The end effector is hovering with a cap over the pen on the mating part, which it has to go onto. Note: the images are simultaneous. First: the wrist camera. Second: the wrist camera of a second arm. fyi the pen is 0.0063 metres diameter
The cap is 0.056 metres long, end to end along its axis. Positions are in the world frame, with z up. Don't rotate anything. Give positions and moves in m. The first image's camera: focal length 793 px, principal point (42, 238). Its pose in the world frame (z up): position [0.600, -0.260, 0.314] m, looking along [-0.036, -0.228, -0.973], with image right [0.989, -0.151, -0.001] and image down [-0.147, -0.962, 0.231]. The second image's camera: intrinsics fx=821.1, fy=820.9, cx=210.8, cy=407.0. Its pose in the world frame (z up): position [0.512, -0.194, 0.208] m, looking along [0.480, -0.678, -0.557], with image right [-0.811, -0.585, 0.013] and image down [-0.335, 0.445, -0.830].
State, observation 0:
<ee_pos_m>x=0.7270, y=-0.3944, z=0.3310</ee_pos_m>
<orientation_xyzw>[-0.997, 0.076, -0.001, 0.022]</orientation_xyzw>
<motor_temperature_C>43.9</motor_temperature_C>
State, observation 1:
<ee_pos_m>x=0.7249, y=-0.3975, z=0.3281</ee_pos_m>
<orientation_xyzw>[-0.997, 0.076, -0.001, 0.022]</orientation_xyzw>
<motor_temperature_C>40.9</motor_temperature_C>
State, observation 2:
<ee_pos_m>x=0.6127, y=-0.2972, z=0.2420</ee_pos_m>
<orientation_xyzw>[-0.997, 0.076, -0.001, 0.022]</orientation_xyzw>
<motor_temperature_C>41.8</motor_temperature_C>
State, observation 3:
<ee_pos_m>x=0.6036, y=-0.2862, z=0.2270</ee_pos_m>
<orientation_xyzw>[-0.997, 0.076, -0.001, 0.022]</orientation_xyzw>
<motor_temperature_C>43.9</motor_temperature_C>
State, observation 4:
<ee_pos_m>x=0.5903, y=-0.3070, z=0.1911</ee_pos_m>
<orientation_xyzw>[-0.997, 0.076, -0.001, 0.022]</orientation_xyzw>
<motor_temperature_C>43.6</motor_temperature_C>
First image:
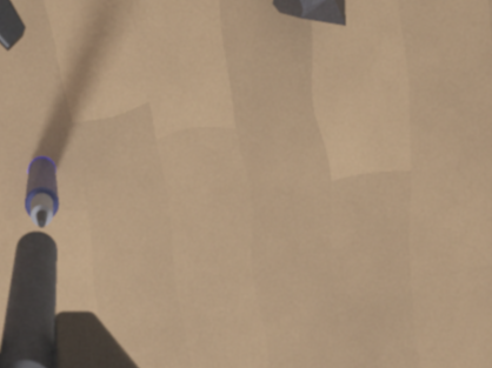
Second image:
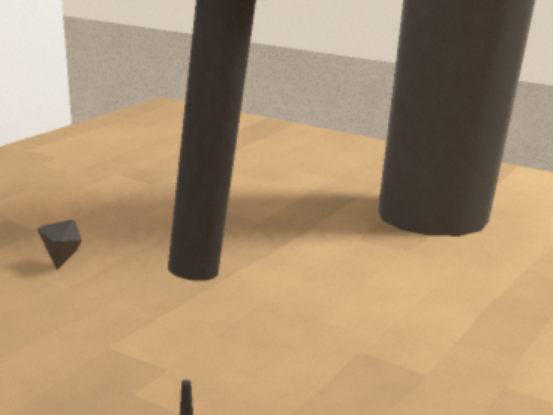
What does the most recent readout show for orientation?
[-0.997, 0.076, -0.001, 0.022]
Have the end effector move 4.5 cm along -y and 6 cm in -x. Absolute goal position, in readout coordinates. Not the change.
x=0.5303, y=-0.3520, z=0.1911
